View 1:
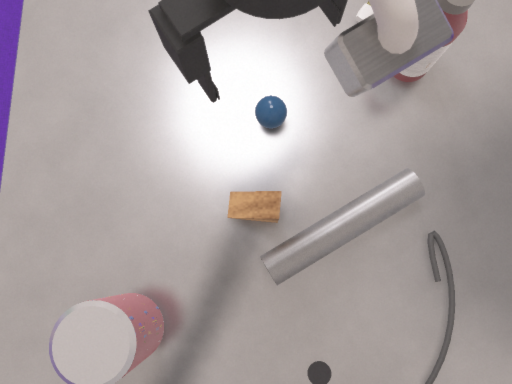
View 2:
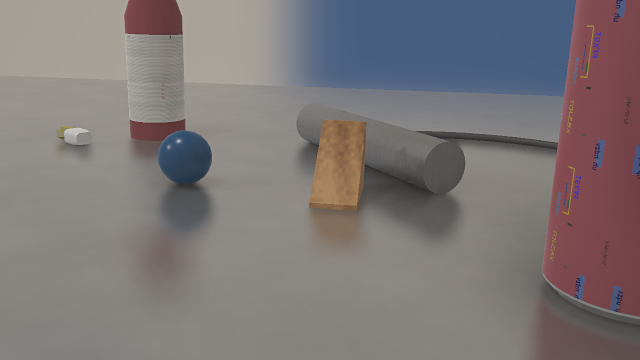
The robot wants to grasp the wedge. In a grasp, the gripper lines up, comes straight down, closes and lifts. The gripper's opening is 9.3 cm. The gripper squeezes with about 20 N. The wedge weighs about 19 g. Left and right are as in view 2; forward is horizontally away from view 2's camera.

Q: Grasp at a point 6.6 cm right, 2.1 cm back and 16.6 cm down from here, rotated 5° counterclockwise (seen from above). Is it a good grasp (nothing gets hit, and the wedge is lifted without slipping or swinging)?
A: No.
